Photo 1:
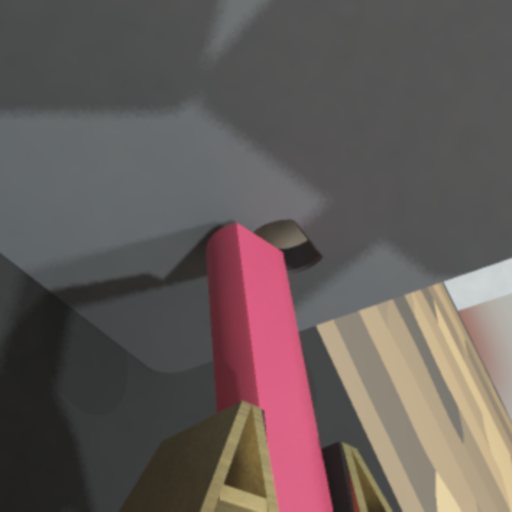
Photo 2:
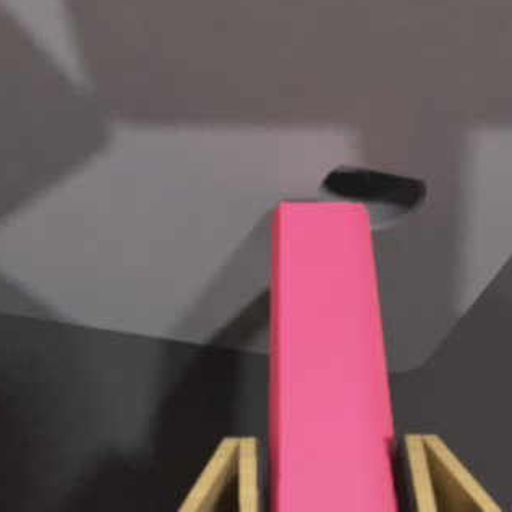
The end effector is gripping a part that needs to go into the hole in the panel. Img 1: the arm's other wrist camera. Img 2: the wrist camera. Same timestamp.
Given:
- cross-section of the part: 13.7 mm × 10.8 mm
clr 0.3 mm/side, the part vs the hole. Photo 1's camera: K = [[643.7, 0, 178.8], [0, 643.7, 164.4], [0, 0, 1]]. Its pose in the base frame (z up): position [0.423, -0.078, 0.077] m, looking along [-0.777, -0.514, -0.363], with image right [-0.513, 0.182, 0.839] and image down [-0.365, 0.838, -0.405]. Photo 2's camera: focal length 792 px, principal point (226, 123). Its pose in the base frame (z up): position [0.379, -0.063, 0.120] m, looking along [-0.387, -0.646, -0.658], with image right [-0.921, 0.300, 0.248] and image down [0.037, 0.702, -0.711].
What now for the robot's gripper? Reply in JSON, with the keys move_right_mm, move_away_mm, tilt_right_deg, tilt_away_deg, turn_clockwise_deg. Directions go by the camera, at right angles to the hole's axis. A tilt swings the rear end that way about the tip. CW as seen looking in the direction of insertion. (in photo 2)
{"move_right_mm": 7.6, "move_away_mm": -2.4, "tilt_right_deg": 1, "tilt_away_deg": 4, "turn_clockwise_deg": 17}
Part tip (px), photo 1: (244, 248)
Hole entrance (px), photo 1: (285, 248)
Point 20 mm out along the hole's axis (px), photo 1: (300, 345)
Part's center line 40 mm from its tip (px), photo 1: (273, 473)
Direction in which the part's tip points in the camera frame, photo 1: [-0.02, -0.62, 0.78]
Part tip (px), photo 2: (319, 221)
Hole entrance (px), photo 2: (370, 195)
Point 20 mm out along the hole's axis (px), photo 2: (389, 316)
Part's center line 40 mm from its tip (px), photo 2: (333, 500)
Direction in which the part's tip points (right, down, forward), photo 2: [0.05, -0.63, 0.77]
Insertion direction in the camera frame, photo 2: [0.02, -0.68, 0.74]
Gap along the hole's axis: 1.8 mm
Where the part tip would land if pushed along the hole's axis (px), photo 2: (319, 212)
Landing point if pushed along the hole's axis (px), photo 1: (243, 241)
